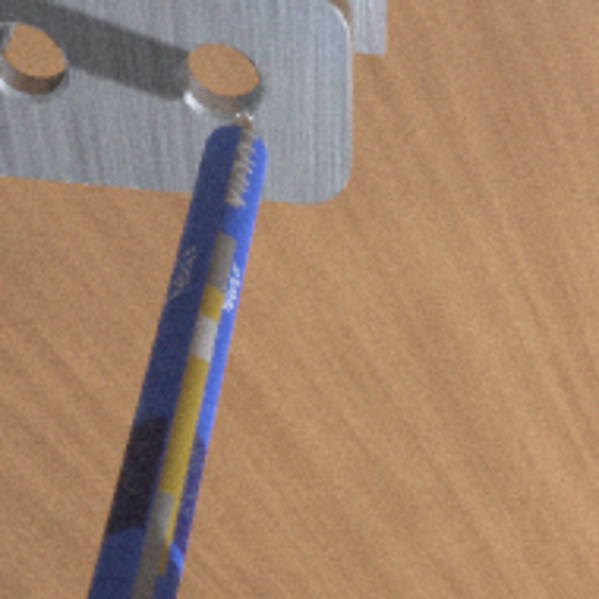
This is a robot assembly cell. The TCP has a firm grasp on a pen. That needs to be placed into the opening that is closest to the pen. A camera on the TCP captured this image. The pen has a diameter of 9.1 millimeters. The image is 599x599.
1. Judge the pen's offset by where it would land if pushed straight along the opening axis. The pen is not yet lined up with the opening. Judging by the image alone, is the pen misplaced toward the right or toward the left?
Toward the right

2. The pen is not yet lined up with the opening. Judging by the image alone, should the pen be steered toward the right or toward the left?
Toward the left

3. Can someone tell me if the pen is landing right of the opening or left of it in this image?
It's landing right of it.

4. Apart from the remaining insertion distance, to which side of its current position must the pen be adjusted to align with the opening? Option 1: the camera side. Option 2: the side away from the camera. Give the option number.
1

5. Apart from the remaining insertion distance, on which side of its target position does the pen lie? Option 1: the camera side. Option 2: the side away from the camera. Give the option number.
2

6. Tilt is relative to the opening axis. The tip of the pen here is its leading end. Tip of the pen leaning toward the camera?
No

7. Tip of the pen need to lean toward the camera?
Yes
